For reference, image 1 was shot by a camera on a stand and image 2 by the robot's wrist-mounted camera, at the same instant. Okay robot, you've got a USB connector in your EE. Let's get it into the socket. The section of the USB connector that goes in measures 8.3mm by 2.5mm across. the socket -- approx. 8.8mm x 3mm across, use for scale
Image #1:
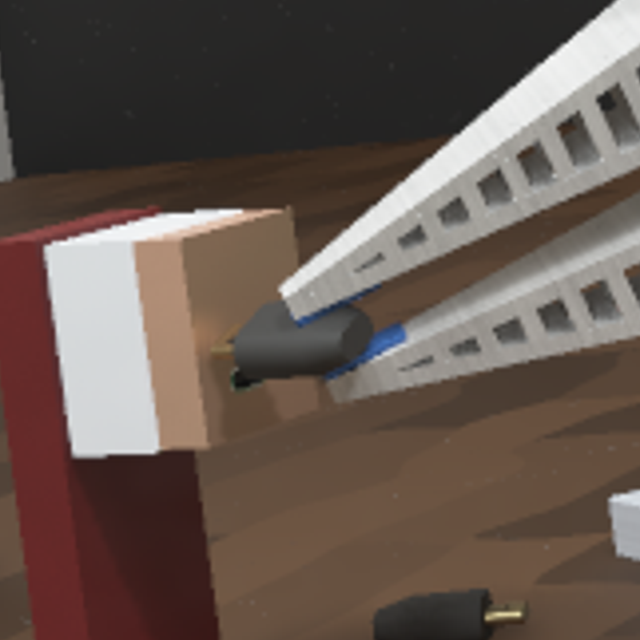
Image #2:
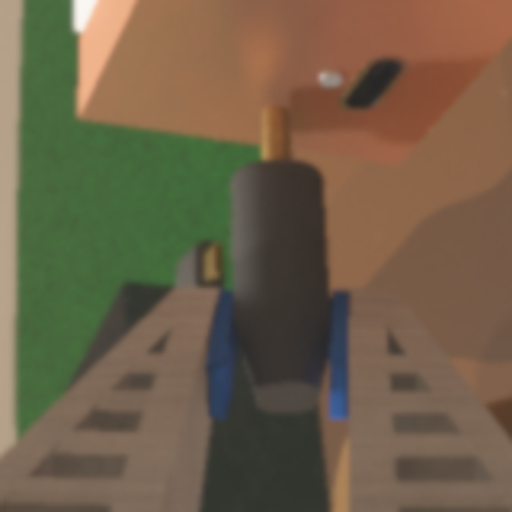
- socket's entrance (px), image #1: (248, 377)
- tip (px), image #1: (224, 341)
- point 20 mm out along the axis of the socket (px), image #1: (350, 372)
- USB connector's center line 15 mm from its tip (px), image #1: (297, 338)
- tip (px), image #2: (276, 124)
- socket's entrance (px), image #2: (373, 84)
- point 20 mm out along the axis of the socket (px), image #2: (393, 281)
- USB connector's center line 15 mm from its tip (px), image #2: (282, 272)
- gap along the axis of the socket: 1.4 mm
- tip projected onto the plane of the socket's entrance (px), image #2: (276, 112)
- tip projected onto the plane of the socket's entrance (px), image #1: (217, 342)
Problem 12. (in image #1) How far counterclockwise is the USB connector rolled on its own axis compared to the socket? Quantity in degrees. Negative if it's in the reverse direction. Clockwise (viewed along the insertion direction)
+24
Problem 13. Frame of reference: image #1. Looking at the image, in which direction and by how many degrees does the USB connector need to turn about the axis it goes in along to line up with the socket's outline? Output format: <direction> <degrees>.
clockwise 24
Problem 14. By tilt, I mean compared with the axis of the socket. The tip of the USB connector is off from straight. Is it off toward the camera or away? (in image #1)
away
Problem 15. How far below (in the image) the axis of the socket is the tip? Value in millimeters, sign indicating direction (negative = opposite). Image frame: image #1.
-5.8
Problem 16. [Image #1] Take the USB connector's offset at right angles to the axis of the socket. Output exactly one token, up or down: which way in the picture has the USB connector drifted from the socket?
up
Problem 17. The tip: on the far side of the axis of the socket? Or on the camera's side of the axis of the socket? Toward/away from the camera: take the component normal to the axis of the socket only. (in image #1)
camera's side
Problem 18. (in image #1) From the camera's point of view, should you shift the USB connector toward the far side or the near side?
The far side
